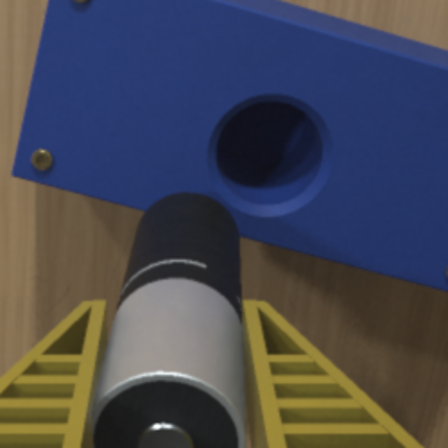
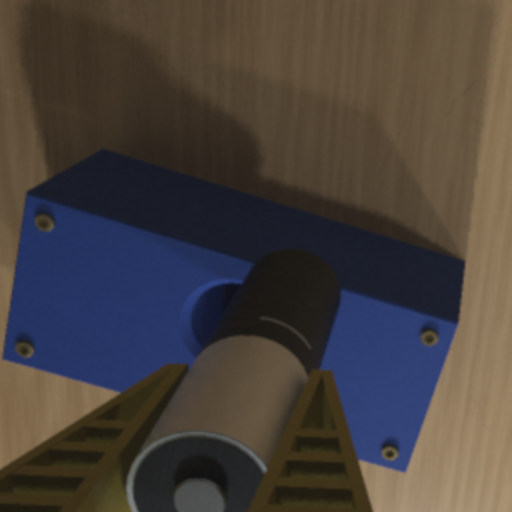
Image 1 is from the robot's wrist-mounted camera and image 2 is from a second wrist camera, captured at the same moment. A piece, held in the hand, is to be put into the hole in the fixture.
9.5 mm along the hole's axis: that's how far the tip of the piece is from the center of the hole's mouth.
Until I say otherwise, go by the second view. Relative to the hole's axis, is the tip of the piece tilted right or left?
Left
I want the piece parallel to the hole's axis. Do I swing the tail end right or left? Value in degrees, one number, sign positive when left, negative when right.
+3
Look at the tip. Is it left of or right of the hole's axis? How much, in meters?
Right, 0.017 m
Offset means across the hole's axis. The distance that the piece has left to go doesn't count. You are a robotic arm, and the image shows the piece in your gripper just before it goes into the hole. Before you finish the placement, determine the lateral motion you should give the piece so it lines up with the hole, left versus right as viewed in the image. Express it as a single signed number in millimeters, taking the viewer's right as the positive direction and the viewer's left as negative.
-17 mm
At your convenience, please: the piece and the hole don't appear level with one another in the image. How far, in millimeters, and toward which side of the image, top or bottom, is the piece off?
Toward the top, 14 mm
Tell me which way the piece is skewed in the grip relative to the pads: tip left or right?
Left
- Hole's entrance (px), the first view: [270, 157]
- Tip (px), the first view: [187, 241]
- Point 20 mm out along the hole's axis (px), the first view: [280, 187]
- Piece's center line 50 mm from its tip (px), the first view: [173, 366]
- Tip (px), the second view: [293, 292]
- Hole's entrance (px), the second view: [234, 328]
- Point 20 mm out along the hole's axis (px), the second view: [205, 371]
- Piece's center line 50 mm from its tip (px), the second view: [236, 417]
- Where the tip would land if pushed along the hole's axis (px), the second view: [303, 275]
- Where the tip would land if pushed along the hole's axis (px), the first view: [186, 224]
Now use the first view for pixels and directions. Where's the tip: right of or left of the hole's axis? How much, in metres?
Left, 0.019 m
